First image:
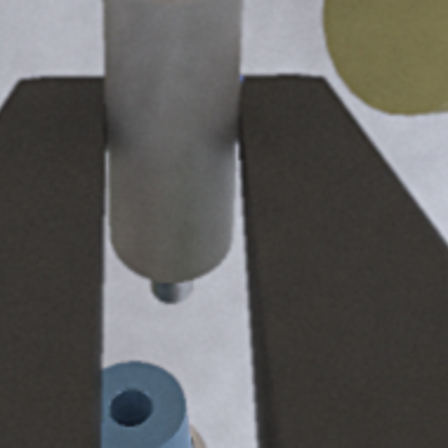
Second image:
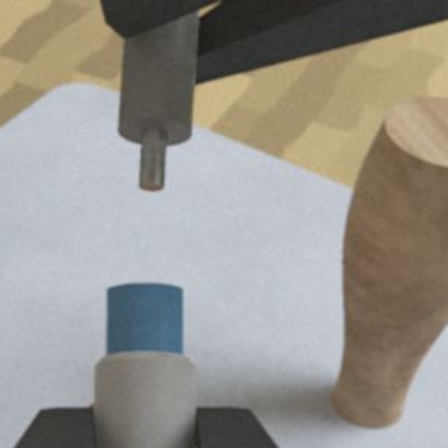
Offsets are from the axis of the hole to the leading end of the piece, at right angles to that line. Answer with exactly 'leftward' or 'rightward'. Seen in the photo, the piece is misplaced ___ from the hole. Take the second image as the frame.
rightward
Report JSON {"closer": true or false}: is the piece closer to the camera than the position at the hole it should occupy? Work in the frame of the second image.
{"closer": false}
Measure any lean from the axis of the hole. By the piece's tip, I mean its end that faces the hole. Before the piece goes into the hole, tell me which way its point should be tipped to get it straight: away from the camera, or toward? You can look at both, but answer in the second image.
Away
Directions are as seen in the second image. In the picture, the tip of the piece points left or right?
left
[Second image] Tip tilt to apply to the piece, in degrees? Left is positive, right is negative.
-3.5°
